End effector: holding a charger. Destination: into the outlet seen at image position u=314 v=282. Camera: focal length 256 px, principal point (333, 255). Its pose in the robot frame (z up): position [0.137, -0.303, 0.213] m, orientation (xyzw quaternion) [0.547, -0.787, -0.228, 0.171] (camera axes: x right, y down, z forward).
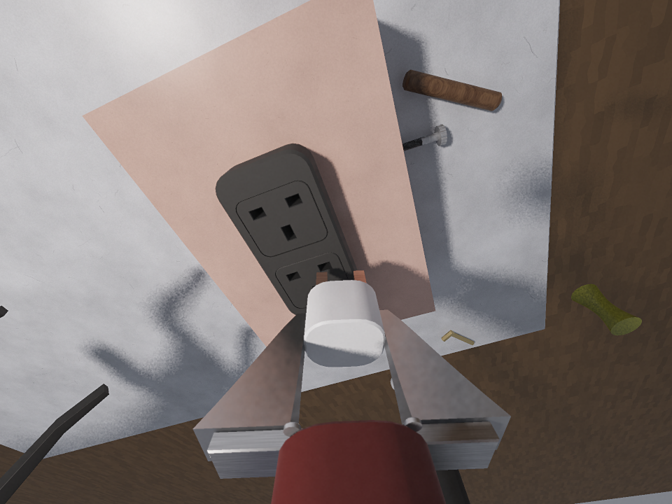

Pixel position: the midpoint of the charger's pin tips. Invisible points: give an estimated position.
(340, 285)
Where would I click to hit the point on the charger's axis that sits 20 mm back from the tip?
(342, 308)
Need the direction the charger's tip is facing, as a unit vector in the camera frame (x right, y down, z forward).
[-0.02, -0.55, 0.84]
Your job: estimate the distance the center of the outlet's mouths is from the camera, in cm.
17.2 cm
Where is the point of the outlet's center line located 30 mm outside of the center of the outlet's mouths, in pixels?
(312, 316)
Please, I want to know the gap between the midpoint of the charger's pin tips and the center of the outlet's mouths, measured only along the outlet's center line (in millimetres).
9
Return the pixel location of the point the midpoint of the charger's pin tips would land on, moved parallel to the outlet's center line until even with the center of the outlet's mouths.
(340, 276)
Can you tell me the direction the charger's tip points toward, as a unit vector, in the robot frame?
[0.00, 0.00, -1.00]
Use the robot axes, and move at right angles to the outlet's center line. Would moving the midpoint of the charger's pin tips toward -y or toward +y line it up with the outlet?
+y
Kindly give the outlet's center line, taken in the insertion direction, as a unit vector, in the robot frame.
[0.00, 0.00, -1.00]
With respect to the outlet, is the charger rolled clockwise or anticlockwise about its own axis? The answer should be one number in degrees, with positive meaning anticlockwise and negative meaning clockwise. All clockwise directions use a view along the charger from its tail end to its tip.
-18
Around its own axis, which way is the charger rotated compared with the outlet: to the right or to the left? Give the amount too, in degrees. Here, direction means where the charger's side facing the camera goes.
18° right
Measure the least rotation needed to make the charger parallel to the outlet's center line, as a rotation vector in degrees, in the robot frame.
[0, 0, 0]
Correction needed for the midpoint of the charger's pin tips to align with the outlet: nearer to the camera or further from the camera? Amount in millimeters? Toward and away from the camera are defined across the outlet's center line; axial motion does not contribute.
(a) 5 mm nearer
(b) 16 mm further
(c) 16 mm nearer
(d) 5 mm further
d
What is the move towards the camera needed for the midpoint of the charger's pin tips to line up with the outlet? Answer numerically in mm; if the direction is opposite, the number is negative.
-5
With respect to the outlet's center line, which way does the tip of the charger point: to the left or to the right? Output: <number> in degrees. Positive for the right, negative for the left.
0
